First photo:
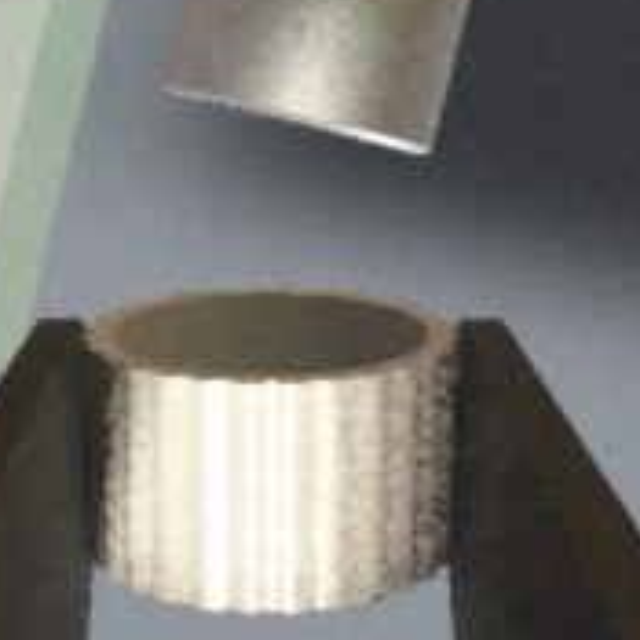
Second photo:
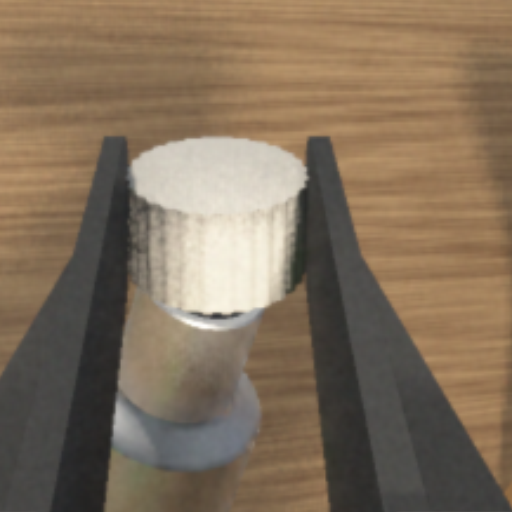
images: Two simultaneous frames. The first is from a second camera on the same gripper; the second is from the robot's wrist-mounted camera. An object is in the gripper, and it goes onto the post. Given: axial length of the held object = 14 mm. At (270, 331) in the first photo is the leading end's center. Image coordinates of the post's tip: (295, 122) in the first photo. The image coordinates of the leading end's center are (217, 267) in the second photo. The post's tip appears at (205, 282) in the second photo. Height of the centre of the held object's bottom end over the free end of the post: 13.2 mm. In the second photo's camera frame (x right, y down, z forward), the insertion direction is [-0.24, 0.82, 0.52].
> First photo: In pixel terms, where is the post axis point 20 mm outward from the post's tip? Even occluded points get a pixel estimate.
(224, 405)
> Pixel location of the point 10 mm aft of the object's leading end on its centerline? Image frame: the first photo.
(270, 483)
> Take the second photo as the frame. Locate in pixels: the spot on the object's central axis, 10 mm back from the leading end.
(217, 200)
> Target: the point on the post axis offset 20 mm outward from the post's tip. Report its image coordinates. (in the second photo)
(240, 174)
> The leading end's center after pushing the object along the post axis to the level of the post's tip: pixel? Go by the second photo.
(193, 339)
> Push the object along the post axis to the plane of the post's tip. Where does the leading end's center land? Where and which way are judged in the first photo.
(322, 125)
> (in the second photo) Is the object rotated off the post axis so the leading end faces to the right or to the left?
right
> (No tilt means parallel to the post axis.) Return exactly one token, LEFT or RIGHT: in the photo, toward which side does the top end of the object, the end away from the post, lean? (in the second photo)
LEFT
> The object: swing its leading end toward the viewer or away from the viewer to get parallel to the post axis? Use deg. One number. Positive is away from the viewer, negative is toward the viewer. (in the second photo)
+7
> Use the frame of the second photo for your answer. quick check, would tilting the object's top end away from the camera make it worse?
yes
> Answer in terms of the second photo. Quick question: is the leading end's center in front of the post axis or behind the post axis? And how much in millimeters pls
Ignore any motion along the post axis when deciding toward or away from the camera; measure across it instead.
in front, 12.6 mm
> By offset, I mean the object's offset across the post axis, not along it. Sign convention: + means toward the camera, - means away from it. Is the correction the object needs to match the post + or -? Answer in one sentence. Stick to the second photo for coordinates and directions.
The correction is -.
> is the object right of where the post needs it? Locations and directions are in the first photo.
yes
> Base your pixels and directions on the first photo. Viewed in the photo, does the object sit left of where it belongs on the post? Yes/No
No
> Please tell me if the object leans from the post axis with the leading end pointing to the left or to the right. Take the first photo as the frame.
left
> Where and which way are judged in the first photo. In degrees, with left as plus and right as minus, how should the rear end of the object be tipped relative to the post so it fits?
+14°
